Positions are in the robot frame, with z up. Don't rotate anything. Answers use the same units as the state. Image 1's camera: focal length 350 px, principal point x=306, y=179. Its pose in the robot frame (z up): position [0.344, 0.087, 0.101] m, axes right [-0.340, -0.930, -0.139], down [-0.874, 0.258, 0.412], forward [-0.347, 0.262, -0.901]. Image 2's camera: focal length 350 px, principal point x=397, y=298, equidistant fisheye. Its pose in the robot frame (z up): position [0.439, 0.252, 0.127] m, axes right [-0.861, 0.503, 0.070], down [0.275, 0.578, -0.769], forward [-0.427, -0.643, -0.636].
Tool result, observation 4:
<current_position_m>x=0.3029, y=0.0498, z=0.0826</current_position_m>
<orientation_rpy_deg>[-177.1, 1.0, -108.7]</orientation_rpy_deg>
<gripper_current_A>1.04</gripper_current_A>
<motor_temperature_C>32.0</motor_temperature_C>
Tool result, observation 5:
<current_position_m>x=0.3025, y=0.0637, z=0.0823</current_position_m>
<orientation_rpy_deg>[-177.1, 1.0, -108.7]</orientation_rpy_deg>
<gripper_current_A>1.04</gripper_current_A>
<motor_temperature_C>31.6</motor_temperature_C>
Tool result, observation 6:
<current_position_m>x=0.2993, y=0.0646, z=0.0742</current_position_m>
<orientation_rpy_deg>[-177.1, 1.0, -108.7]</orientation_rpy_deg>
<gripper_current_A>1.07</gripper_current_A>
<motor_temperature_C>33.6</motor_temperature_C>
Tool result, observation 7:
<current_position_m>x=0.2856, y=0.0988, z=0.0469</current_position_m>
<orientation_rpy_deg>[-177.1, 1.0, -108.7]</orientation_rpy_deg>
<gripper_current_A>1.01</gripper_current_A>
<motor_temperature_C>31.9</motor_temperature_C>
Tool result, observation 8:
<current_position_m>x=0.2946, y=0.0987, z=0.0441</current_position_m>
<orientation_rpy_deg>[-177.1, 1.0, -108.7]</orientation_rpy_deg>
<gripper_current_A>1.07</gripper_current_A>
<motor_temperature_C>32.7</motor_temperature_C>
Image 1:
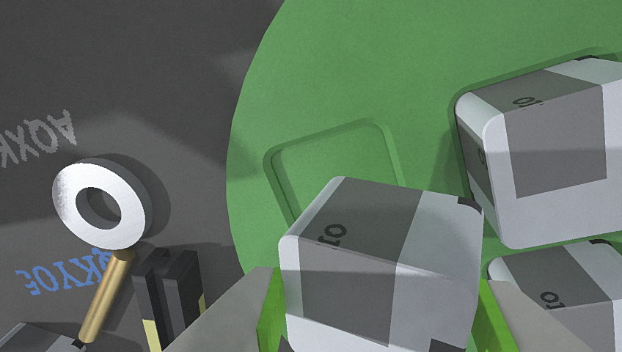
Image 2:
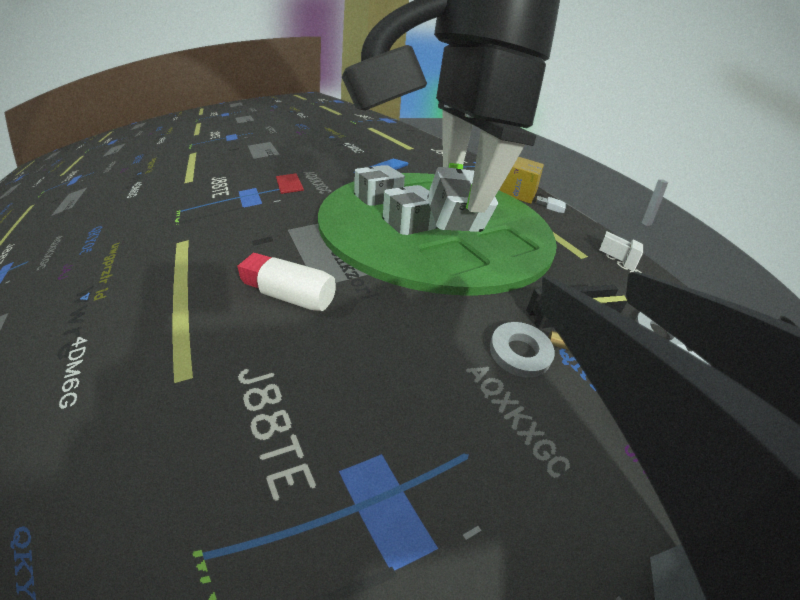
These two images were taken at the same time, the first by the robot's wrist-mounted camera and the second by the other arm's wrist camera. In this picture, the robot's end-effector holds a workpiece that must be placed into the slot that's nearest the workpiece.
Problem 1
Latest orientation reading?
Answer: [-177.1, 1.0, -108.7]
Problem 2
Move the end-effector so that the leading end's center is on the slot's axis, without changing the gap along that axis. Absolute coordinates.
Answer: x=0.3016, y=0.1119, z=0.0441
